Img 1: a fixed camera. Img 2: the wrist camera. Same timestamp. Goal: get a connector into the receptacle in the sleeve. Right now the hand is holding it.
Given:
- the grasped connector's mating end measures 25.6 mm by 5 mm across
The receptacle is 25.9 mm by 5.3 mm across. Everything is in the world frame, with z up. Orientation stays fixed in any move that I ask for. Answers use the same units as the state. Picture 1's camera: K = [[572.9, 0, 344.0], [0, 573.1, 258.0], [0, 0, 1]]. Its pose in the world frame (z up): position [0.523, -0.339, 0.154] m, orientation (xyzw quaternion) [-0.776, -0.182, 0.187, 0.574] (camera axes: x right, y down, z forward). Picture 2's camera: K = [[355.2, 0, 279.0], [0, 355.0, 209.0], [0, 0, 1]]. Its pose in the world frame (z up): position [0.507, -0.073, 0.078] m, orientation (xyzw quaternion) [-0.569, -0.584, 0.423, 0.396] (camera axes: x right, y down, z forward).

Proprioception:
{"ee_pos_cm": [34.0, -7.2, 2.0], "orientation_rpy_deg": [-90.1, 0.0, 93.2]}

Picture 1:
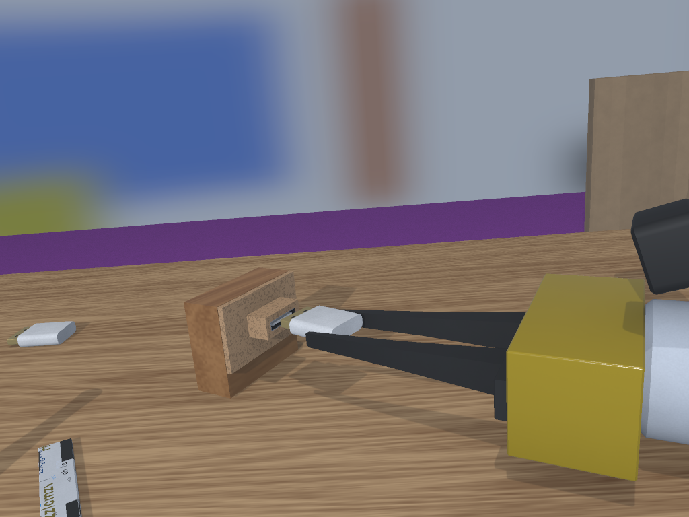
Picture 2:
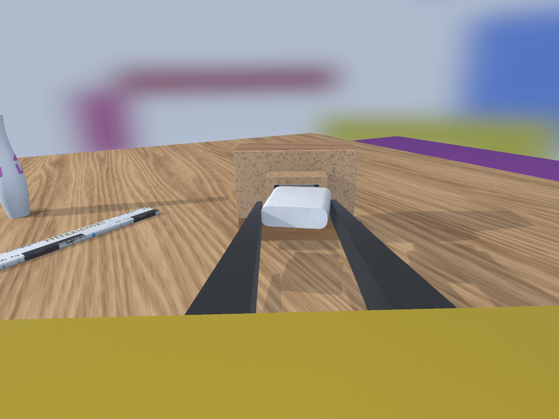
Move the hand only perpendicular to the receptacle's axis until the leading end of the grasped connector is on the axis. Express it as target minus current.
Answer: [0.0, -0.4, -0.1]
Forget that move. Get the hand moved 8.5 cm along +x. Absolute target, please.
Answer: [42.5, -7.2, 2.0]
